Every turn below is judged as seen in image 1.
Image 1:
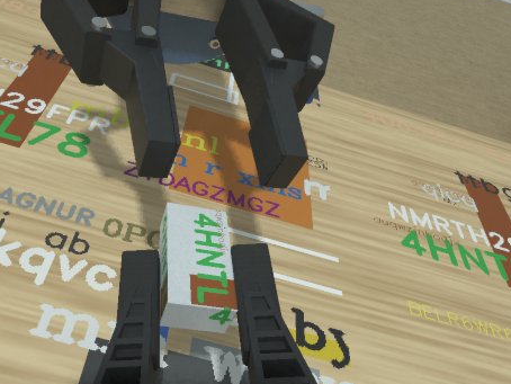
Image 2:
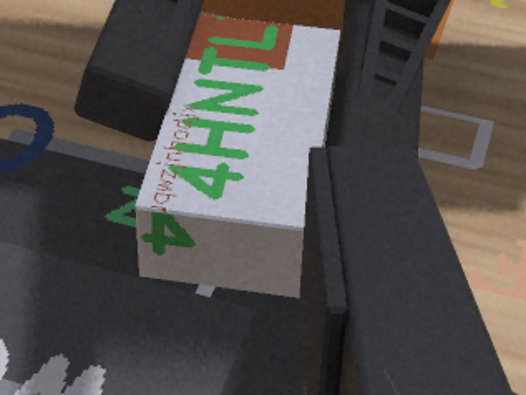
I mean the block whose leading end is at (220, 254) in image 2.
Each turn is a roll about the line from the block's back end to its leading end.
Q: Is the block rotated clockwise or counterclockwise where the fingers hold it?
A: Clockwise
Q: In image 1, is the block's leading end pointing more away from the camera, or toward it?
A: Away
